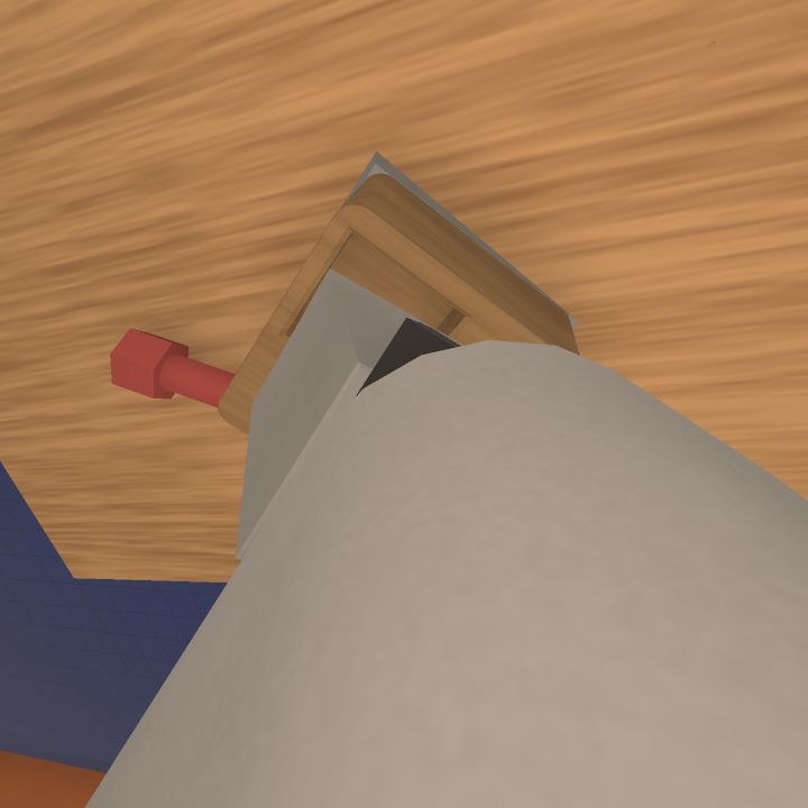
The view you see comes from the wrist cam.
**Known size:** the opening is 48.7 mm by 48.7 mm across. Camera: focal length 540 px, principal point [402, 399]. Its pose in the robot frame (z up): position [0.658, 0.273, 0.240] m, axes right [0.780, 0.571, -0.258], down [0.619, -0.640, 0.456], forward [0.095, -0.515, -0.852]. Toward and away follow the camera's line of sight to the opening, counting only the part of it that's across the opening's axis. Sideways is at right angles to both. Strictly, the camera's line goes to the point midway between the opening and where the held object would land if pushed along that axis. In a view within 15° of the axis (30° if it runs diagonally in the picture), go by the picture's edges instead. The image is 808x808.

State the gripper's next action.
Tilt the grasped piece's rear end 15° left and 13° to the far side, pivoting on its leading end. Roll it 2° clockwise, as seen from its rear end. Move the grasped piece 2 mm left and 3 mm to the far side. Then push it straight in.
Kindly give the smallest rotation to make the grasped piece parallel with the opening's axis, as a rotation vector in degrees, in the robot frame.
[15, -12, -2]
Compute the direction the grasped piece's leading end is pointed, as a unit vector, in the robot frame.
[-0.35, -0.27, -0.90]
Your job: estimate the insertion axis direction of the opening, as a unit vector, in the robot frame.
[-0.15, 0.00, -0.99]
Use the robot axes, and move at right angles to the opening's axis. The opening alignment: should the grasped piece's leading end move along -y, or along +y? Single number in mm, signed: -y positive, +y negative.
4
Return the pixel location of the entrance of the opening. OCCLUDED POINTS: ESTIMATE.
[371, 327]
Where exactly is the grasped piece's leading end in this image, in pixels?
[359, 373]
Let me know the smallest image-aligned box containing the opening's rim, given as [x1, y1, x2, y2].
[283, 234, 465, 406]
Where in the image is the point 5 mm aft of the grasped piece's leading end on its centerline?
[361, 380]
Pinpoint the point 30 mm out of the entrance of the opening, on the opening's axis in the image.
[353, 368]
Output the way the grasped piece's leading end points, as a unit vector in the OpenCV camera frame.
[-0.19, -0.46, 0.87]
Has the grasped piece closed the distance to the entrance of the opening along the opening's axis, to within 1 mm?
no
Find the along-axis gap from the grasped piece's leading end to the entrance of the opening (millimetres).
36 mm
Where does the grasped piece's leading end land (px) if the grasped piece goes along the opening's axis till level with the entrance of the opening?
[379, 323]
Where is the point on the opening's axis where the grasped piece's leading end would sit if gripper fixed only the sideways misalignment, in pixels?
[349, 378]
